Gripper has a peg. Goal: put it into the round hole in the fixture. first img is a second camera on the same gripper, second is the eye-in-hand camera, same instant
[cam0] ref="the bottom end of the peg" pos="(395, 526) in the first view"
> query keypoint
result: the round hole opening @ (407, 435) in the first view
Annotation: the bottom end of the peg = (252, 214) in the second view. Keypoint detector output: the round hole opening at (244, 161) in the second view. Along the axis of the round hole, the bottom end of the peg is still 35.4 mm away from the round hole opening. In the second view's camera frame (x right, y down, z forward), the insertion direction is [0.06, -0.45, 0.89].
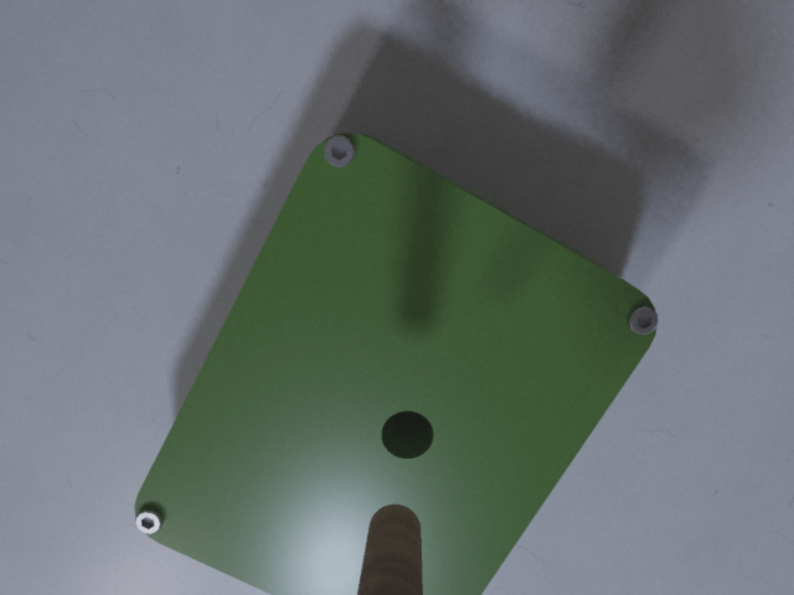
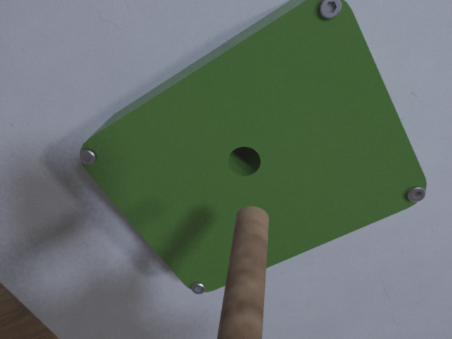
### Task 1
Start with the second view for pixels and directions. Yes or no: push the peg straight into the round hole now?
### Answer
No. Swing the peg's back end 5° to the right and 11° nearer to the camera, pivoting on its tip. Move the peg 3.1 mm to the left. Then guide it straight in.
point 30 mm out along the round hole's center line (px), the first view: (409, 505)
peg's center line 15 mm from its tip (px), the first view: (392, 563)
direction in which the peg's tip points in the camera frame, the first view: [0.03, -0.04, 1.00]
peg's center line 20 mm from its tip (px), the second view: (246, 270)
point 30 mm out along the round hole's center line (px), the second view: (242, 203)
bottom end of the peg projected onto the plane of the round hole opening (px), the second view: (252, 162)
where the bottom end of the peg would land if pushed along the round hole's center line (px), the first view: (395, 439)
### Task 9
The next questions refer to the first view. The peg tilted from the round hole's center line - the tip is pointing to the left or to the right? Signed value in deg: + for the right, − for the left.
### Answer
1
